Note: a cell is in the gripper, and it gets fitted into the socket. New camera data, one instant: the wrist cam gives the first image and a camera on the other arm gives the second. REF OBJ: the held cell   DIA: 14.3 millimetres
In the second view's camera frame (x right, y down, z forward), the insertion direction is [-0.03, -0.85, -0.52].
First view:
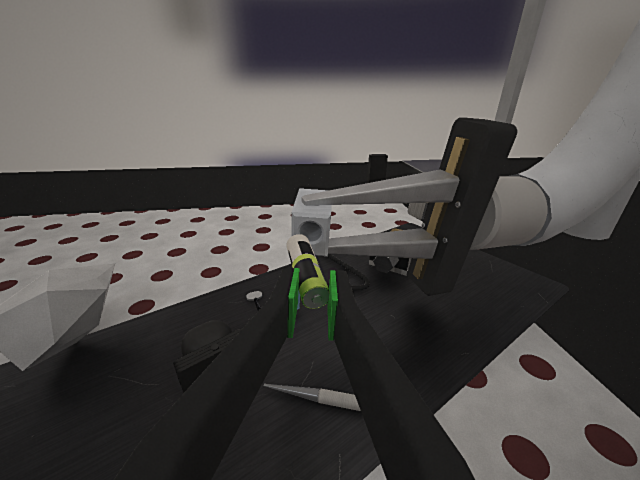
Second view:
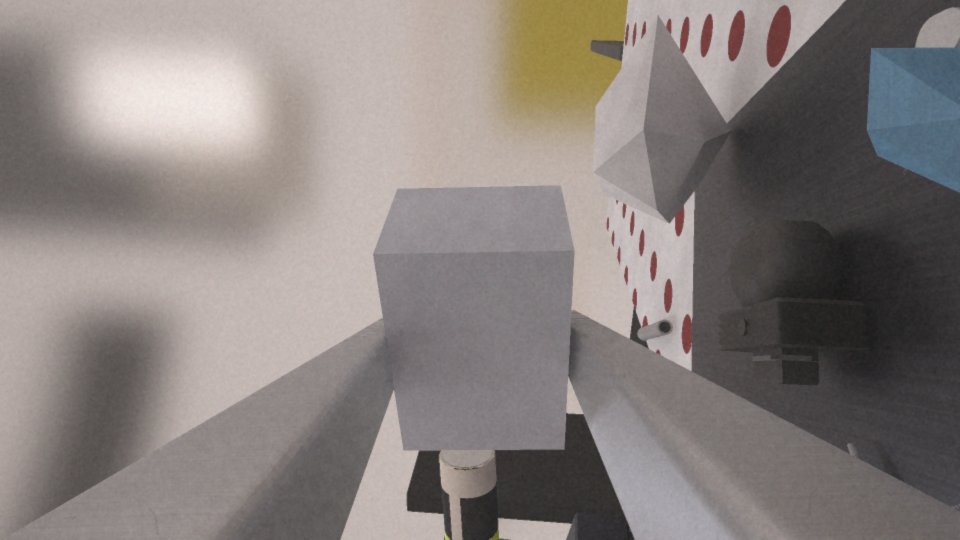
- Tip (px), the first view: (297, 244)
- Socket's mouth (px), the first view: (310, 232)
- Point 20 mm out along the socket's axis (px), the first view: (308, 247)
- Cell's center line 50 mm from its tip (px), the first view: (316, 298)
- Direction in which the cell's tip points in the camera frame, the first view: [-0.24, -0.51, 0.82]
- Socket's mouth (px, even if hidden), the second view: (473, 411)
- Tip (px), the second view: (467, 452)
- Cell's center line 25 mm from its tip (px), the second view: (472, 535)
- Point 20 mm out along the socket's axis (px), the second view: (476, 470)
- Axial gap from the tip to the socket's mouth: 21.0 mm
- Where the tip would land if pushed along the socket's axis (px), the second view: (462, 391)
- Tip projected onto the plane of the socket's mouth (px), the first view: (301, 228)
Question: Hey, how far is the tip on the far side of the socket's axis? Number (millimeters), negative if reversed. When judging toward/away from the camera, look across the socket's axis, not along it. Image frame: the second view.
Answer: 6.6
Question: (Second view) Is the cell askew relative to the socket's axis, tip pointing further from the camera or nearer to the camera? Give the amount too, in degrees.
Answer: Further, 17 deg
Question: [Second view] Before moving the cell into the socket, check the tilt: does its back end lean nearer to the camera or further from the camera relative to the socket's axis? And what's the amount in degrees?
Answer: Nearer, 17 deg
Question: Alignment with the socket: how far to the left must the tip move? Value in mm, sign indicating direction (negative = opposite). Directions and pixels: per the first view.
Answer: -6.7
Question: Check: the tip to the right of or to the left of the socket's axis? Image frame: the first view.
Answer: Left
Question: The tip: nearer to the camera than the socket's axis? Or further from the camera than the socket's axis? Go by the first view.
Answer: Nearer
